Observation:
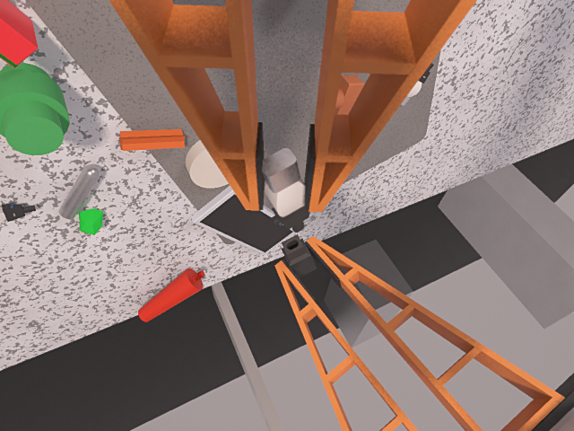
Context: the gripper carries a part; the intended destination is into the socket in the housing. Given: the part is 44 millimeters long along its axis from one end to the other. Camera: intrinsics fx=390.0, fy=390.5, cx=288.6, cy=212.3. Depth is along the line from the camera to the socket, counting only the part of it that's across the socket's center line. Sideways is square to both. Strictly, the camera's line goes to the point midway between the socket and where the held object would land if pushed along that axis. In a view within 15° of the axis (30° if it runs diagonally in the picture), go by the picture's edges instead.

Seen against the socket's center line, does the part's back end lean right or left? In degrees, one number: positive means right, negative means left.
2

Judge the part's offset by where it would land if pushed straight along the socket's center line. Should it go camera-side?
No.

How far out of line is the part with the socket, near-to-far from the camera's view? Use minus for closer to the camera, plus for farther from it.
-7 mm

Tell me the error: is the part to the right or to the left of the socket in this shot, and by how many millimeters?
To the right, 5 millimeters

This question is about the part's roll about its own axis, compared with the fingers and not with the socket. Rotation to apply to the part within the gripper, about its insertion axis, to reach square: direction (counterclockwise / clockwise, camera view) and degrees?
clockwise, 30°

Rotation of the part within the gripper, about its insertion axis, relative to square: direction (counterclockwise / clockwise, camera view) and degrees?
counterclockwise, 30°

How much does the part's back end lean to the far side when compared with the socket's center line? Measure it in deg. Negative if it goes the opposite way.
0

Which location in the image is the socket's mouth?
(292, 244)

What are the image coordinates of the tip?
(298, 227)

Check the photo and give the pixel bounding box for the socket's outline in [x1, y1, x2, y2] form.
[286, 239, 298, 249]

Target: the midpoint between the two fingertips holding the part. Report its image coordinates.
(284, 194)

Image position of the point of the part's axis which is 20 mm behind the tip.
(290, 203)

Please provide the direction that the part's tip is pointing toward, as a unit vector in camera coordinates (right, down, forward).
[0.15, 0.45, 0.88]

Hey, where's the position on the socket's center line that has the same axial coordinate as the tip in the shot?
(279, 218)

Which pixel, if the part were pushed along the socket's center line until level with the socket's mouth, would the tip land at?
(308, 252)

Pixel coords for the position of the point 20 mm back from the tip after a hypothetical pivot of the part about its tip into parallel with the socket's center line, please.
(288, 203)
